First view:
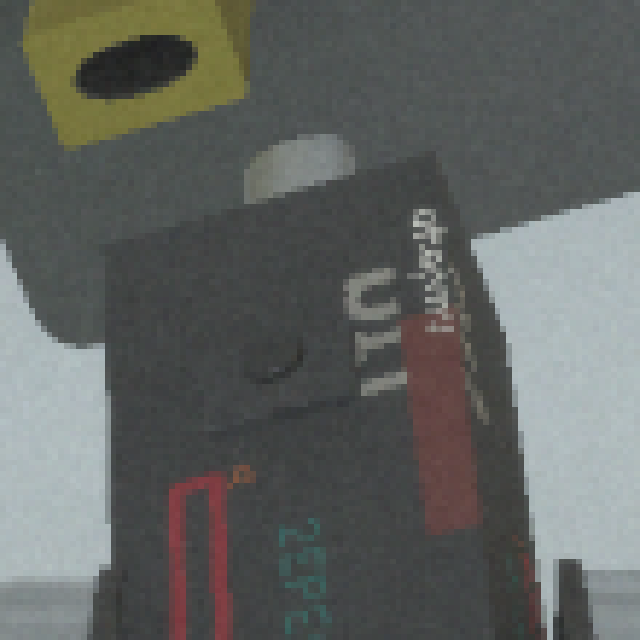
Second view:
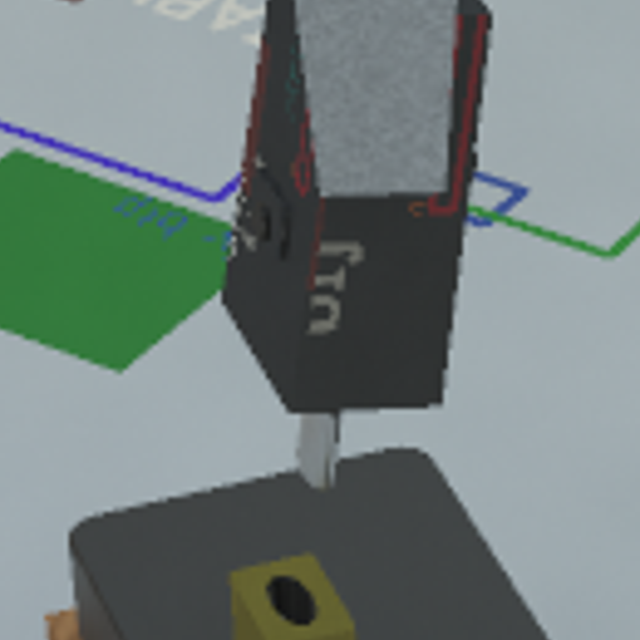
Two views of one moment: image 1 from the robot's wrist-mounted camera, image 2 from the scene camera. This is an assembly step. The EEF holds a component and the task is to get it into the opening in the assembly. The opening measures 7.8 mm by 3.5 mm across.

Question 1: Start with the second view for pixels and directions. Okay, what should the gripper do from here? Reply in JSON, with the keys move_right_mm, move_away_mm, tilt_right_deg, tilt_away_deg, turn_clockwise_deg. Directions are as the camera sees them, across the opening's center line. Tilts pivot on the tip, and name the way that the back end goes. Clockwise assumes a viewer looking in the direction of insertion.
{"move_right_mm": -2.8, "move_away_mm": -10.2, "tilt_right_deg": -10, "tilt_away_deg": -3, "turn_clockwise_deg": 0}
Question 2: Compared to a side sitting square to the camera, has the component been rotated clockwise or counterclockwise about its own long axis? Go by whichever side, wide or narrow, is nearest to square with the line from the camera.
Counterclockwise
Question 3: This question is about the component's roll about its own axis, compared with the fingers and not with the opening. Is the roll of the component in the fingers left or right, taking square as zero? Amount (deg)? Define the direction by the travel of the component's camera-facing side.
Right, 17°
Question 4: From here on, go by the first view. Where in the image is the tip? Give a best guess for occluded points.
(297, 155)
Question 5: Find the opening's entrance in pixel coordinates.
(135, 67)
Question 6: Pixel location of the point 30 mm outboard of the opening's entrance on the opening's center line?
(97, 330)
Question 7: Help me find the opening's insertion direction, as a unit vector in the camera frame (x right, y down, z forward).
[0.00, -0.34, 0.94]
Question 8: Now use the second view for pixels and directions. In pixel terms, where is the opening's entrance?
(291, 600)
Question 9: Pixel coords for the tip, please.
(313, 472)
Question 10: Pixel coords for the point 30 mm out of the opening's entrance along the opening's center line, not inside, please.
(272, 314)
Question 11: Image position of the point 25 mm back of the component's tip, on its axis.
(348, 225)
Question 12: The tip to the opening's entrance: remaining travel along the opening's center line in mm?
6.8 mm
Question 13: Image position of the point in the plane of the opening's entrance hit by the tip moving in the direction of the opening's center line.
(317, 533)
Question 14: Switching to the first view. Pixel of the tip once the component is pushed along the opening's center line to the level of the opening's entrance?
(297, 103)
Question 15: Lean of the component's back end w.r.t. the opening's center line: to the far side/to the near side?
Far side
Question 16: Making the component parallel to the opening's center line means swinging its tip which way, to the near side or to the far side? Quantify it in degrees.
Far side, 10°
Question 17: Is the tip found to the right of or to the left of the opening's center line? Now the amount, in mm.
Right, 10.5 mm
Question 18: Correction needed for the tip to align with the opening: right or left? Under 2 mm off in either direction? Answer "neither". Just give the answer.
Left
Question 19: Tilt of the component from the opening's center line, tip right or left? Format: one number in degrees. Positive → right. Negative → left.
-4
